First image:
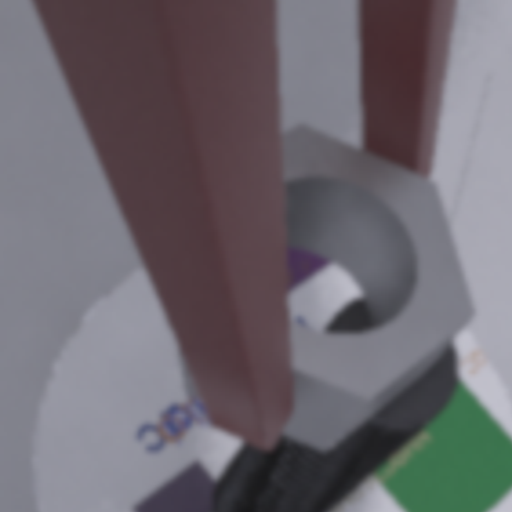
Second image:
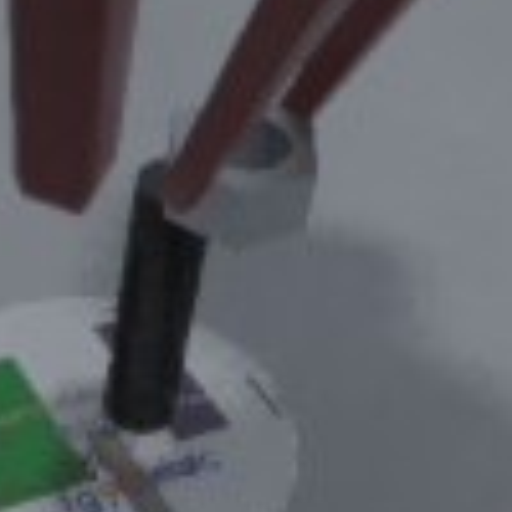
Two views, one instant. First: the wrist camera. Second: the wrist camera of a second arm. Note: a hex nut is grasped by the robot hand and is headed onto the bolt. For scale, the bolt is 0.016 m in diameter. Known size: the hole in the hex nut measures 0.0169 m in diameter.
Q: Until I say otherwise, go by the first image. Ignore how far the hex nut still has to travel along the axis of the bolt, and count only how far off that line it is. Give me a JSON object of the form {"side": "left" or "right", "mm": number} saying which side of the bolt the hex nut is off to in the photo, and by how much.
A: {"side": "left", "mm": 11.1}
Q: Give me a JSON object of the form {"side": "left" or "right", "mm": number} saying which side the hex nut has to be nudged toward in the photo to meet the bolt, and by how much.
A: {"side": "right", "mm": 11.1}
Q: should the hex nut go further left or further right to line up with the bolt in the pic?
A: further right
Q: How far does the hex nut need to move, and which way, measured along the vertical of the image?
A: 2.7 mm toward the bottom
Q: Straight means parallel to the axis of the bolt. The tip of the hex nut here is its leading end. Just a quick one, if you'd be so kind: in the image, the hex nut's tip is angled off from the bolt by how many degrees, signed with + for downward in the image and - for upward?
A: +2°
